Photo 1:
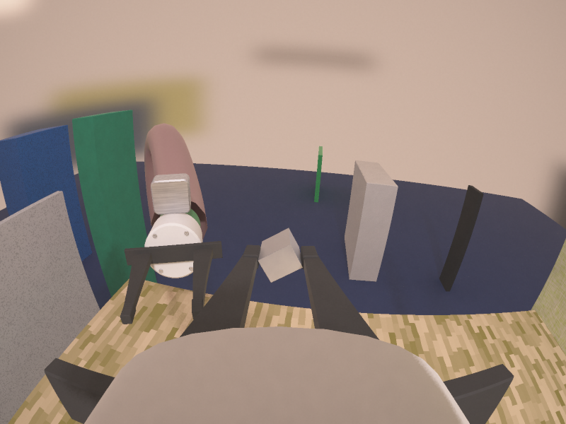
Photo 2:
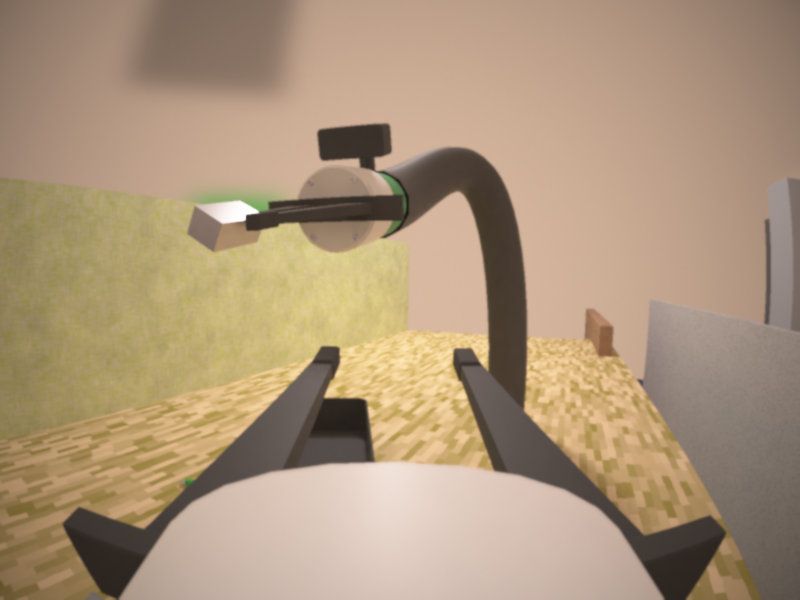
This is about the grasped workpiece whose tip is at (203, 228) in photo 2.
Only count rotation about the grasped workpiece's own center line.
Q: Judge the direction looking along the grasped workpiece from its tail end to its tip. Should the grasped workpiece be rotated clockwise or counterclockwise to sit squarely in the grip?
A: clockwise
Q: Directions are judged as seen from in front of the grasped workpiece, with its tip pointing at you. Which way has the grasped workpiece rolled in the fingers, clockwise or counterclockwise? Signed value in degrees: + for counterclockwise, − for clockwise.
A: -28.6
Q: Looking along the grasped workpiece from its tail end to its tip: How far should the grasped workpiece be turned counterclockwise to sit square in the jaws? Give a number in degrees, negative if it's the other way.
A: -28.6
